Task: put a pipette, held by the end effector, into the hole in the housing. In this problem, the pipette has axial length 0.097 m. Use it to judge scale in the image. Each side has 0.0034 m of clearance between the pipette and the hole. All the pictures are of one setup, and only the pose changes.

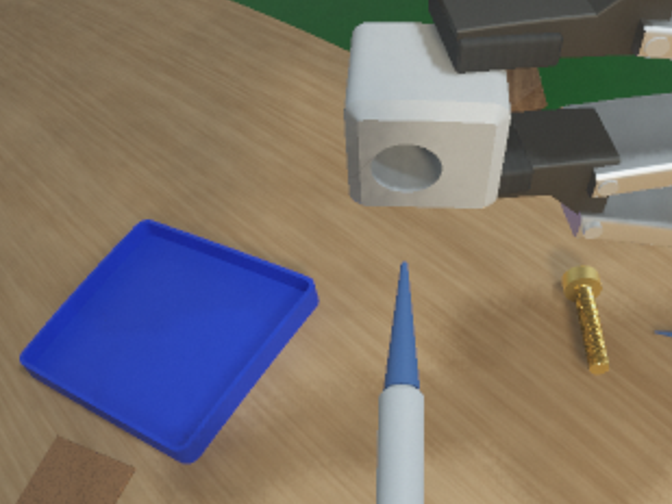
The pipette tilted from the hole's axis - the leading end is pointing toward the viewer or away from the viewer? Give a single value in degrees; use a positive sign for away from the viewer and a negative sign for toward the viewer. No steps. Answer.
0

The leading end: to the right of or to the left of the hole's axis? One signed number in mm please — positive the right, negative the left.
0

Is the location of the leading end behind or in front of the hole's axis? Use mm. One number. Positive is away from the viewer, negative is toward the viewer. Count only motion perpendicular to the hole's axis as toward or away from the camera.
0
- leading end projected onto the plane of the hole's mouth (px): [406, 168]

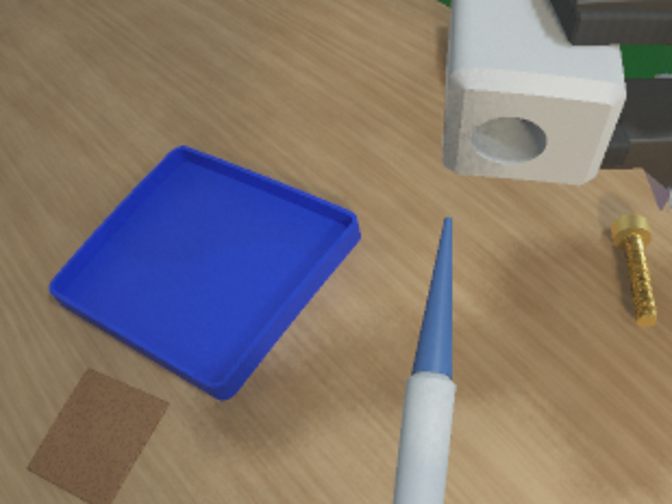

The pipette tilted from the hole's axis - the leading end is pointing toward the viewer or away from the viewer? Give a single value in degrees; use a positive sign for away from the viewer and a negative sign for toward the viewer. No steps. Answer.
-8

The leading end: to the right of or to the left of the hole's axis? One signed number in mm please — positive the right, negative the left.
-9

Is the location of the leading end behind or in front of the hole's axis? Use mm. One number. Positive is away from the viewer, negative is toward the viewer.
-9
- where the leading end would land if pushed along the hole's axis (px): [452, 103]

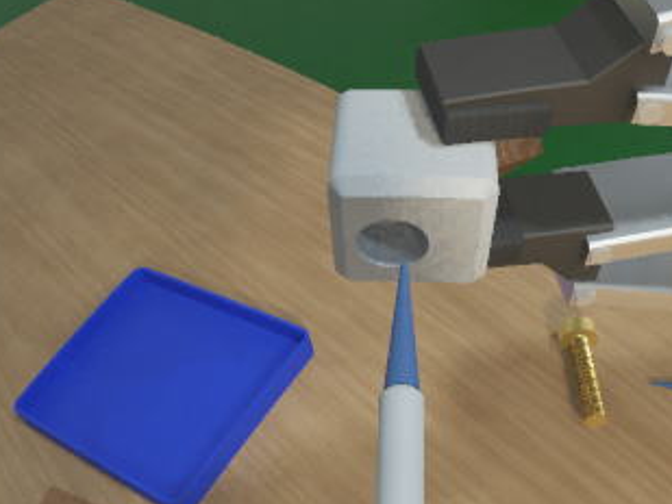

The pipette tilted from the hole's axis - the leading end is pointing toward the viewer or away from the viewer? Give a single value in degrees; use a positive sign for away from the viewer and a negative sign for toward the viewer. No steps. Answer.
-3

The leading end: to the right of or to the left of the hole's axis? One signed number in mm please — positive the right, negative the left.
2

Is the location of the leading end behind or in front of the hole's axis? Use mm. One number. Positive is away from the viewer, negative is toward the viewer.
-4
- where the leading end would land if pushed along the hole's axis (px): [405, 228]

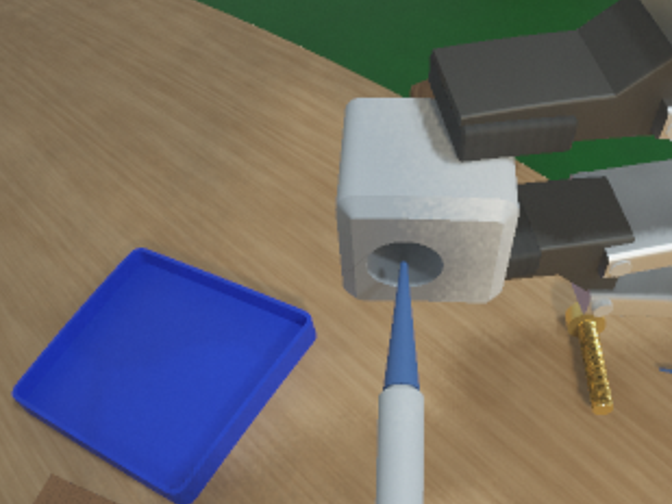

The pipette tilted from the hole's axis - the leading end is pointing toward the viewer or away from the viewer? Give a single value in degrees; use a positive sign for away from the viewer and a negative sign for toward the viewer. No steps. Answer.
0

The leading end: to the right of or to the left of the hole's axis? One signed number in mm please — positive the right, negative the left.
0

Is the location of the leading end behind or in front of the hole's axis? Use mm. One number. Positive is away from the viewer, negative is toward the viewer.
-1
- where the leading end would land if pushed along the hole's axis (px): [403, 263]

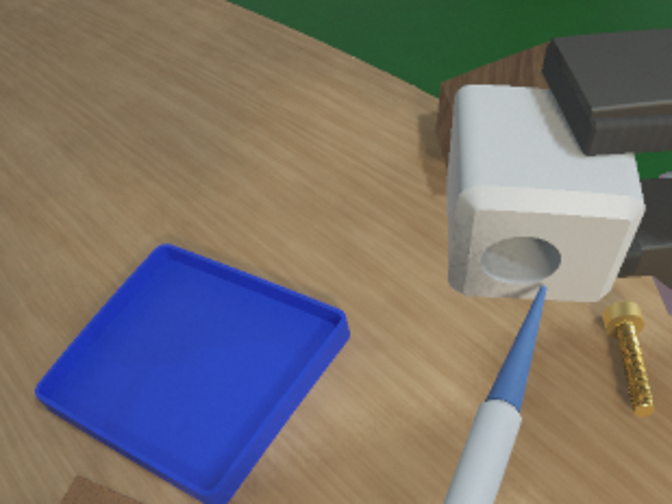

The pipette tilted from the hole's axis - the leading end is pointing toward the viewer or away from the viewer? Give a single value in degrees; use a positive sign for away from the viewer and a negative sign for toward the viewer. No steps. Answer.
4

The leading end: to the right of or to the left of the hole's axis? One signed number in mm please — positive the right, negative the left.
3

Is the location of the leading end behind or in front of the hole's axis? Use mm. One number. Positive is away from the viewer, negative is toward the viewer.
6
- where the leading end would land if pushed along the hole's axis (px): [543, 281]

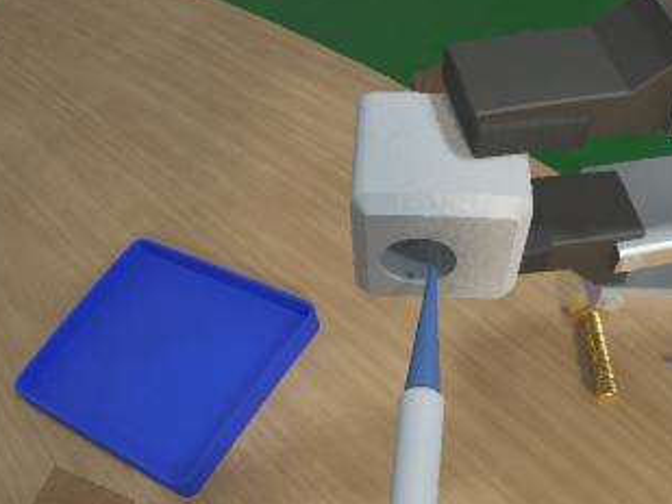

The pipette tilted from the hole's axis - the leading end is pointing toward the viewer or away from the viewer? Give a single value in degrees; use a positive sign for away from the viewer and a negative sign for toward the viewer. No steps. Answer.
2

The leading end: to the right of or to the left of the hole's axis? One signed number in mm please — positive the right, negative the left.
2

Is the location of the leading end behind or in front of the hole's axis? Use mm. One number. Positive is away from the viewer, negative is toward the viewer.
1
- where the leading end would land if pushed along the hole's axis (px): [432, 264]

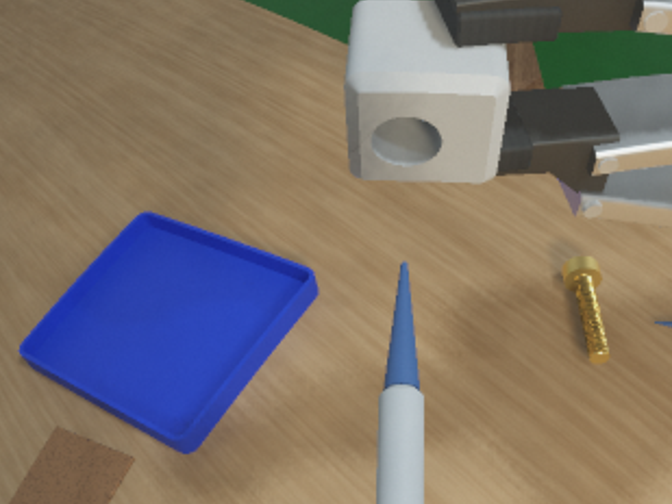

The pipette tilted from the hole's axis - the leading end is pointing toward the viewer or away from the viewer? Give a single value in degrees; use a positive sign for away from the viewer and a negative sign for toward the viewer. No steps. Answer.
0

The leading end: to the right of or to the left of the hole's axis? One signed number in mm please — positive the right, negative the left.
0

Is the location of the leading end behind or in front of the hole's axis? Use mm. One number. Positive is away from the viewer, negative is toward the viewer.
3
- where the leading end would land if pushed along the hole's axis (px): [406, 152]

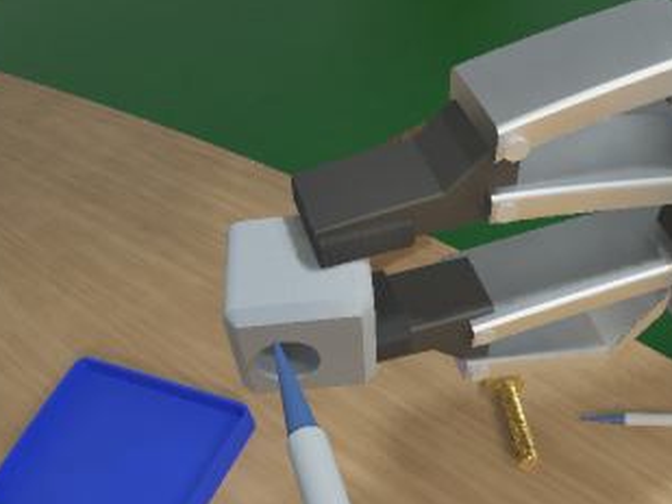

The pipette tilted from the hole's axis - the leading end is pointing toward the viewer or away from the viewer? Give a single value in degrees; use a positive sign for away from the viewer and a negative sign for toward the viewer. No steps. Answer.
12

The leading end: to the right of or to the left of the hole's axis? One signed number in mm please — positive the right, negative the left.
-2

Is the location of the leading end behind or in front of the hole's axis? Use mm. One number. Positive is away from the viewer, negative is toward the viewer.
-9
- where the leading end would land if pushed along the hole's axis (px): [275, 332]
